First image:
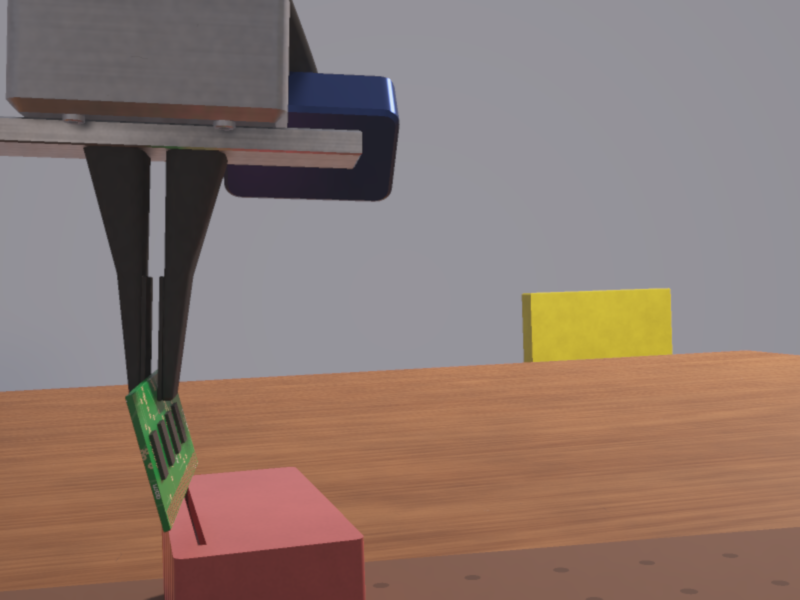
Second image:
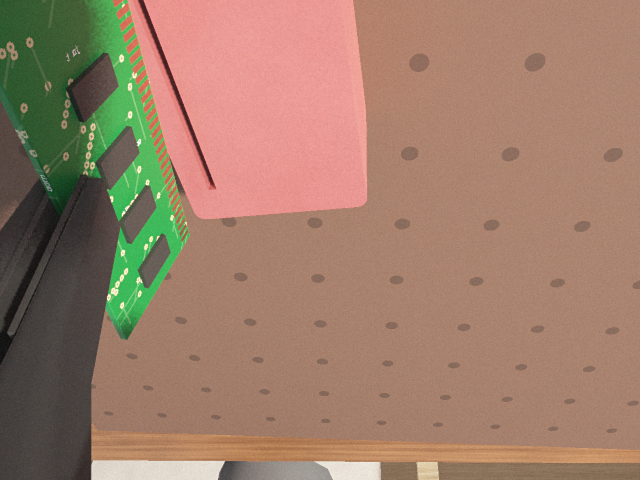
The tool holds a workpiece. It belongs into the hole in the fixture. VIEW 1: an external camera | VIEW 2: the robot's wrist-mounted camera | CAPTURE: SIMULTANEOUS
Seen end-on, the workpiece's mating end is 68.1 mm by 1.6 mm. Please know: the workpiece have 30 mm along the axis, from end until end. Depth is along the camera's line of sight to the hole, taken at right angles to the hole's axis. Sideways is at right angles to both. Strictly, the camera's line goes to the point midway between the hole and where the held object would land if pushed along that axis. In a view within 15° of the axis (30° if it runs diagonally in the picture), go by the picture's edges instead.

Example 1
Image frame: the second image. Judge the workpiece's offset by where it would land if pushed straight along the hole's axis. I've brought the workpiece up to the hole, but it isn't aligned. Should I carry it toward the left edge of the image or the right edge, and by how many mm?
The left edge, 4 mm

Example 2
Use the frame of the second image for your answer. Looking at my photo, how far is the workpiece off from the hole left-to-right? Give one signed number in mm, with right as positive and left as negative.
+4 mm

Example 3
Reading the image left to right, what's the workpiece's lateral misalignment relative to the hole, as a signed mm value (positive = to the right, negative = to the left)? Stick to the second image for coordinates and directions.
+4 mm

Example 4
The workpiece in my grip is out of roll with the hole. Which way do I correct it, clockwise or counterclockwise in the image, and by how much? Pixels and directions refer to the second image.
Counterclockwise, by 9°.

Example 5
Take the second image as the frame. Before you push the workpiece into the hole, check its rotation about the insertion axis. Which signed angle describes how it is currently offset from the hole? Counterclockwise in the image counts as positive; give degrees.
-9°

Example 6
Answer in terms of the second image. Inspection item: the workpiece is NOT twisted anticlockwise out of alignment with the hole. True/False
True

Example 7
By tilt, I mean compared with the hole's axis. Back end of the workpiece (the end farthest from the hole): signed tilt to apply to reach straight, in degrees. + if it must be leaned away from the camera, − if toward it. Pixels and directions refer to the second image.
-9°

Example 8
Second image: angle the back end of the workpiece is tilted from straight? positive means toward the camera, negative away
-9°

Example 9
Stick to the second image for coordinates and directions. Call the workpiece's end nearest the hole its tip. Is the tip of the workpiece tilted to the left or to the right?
The tip is tilted to the right.

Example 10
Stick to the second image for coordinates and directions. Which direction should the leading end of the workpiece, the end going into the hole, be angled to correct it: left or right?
left

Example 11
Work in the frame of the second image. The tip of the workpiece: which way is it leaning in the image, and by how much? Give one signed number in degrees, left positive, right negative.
-10°

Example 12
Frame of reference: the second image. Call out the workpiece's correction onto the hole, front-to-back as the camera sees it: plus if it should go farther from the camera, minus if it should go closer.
-8 mm
